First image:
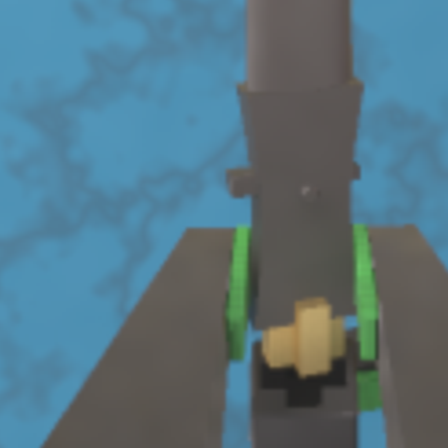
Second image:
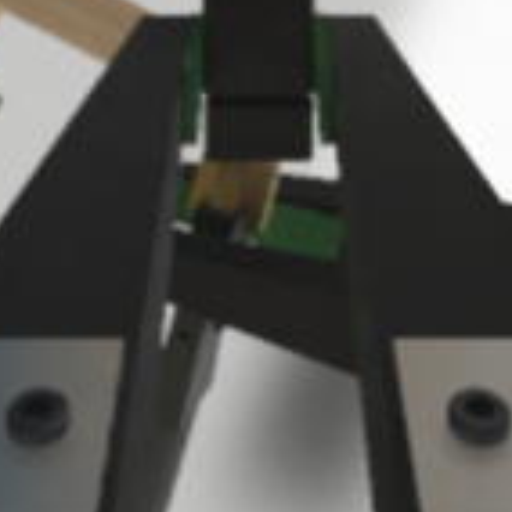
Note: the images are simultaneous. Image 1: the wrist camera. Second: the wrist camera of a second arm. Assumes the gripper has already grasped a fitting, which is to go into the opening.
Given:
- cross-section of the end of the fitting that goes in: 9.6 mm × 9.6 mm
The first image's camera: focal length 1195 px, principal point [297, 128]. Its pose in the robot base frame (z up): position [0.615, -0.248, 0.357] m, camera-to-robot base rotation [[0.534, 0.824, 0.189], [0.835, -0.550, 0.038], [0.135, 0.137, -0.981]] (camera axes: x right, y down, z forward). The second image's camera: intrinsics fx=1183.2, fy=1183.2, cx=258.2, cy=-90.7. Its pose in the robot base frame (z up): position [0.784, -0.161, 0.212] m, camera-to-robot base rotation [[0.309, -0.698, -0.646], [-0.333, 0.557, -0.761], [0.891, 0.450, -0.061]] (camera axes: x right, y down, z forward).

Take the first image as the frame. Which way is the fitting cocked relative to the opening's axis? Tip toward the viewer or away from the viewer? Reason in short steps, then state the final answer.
If it were straight, the fitting would be seen about 45° from end-on
It's seen about 60° from end-on
Its tail end leans 60 - 45 = 15° away from the viewer, so its tip points toward the viewer
Final answer: Toward
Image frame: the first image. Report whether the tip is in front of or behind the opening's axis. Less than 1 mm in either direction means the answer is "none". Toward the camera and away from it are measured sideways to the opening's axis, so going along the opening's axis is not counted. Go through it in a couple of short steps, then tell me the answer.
The first image: tip at [303, 355], opening at [303, 374]
The second image: tip at [243, 153], opening at [258, 143]
Let g be the gap along the axis, d the offset away from the first image's camera, and s the offset to the right in the first image
s ≈ 0.1 mm
In the first image it looks 2.3 mm out along the axis: 0.7 g + 0.71 d = 2.3
In the second image it looks -1.9 mm across the axis (right is positive): -1.0 d - 0.01 s = -1.9
Solving: g = 1.4 mm, d = 1.9 mm
Final answer: Behind
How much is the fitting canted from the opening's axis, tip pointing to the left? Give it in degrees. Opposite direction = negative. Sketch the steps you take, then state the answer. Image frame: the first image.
Tip at [303, 355]
30 mm back along its center line: [300, 124]
If it were straight, that would be at [297, 155]
The difference has a component of 3.6 px to the right
At about 8.89 px/mm, that's 3.6 / 8.89 = 0.4 mm
Its tail end leans asin(0.4 / 30) = 1° that way, so its tip points to the left
Final answer: +1
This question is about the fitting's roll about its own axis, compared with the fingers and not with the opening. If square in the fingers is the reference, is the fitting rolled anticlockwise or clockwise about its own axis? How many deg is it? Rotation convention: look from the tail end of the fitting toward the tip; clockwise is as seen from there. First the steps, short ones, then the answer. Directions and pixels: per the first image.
Across its tip, its midline runs from [267, 361] to [338, 349]
Square in the fingers, that would run from [266, 355] to [340, 354]
So it's rolled about 17° anticlockwise
Final answer: Anticlockwise, 17 deg
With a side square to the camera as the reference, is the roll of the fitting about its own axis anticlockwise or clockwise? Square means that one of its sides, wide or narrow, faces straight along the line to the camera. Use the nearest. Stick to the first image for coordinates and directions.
Anticlockwise
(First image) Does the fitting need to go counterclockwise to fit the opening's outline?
No
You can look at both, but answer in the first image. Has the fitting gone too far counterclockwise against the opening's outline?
Yes
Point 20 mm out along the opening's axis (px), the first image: [299, 247]
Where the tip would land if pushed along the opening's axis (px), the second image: [243, 143]
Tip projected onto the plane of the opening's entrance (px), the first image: [303, 363]
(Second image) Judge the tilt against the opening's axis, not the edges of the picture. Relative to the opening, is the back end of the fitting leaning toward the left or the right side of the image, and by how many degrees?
Toward the left side, 15 degrees
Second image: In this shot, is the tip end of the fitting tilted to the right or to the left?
It's tilted to the right.
